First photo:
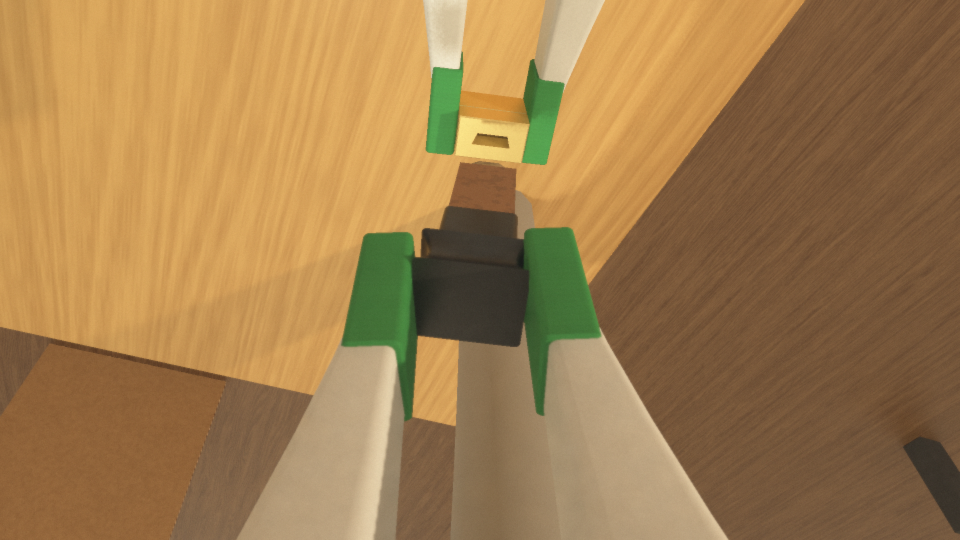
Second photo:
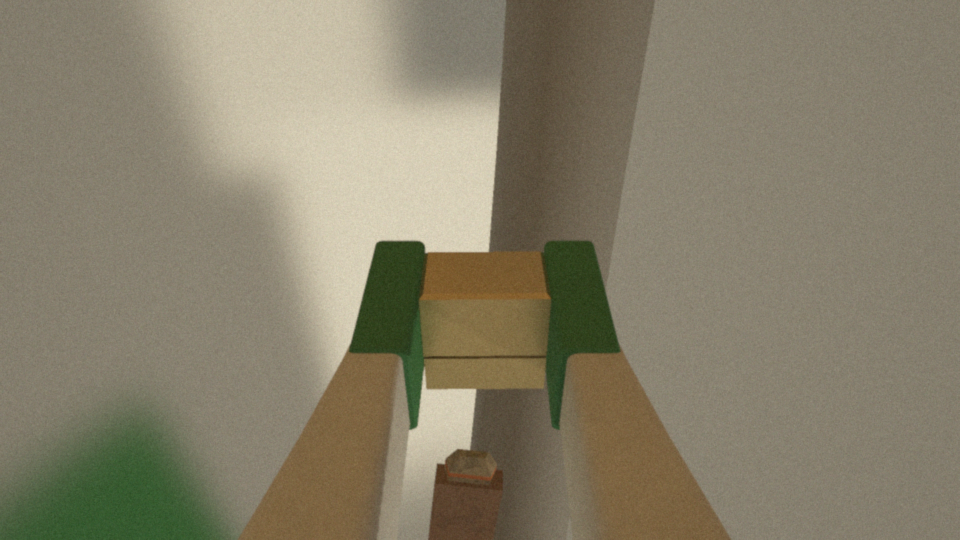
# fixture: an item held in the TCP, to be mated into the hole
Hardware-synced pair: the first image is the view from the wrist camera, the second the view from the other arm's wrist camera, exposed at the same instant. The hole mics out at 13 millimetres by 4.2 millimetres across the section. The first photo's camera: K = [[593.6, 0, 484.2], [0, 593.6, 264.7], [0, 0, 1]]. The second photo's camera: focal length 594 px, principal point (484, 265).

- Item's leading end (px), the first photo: (488, 165)
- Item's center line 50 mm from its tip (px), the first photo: (476, 246)
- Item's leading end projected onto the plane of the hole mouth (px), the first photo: (484, 130)
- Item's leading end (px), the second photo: (472, 453)
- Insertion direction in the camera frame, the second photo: [0.00, -0.81, -0.58]
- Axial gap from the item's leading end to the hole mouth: 25.3 mm
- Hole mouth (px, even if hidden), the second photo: (484, 364)

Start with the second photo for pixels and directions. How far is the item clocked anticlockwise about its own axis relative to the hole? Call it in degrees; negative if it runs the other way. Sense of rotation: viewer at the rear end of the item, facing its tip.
3

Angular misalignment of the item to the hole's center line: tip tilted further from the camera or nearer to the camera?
Further

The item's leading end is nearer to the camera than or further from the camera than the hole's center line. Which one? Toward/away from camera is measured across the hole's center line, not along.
Nearer
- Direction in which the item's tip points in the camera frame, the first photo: [0.06, -0.51, 0.86]

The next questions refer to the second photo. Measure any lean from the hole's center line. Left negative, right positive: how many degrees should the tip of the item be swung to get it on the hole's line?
-7°

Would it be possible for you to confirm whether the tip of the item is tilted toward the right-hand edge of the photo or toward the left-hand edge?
It is tilted toward the right-hand edge.
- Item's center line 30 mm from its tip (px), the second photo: (460, 536)
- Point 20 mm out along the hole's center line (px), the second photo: (484, 426)
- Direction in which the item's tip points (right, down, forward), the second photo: [0.12, -0.86, -0.50]
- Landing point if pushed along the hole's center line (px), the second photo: (471, 376)
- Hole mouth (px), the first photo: (491, 140)

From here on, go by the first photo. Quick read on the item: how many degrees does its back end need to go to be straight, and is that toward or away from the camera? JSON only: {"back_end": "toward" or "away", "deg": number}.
{"back_end": "away", "deg": 7}

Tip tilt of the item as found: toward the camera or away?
As found, the tip is tilted 7° away from the camera.
